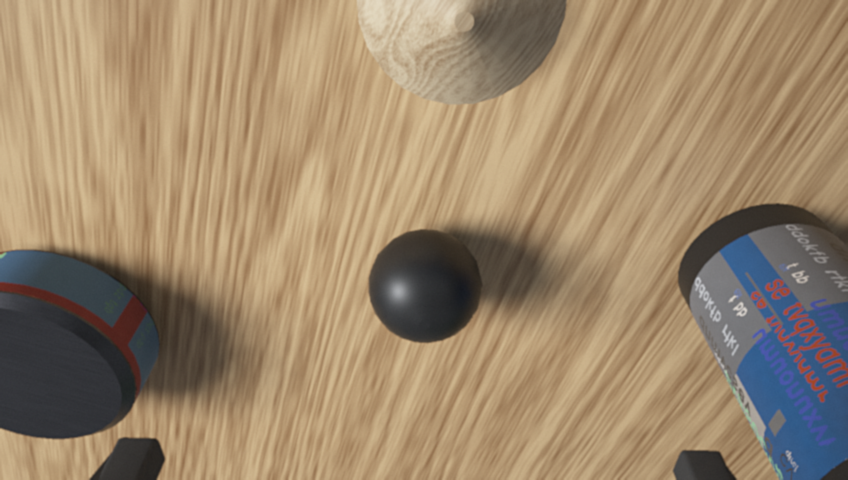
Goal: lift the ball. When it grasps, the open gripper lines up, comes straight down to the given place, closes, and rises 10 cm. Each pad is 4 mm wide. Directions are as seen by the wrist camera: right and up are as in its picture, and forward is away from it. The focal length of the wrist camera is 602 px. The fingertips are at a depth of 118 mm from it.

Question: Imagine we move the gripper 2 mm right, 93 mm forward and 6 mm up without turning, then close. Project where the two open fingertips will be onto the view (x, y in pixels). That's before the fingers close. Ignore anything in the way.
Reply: (283, 339) and (569, 345)

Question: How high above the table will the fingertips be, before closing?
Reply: 49 mm

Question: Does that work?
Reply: No

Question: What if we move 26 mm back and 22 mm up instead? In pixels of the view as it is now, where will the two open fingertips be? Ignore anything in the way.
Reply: (91, 363) and (745, 378)
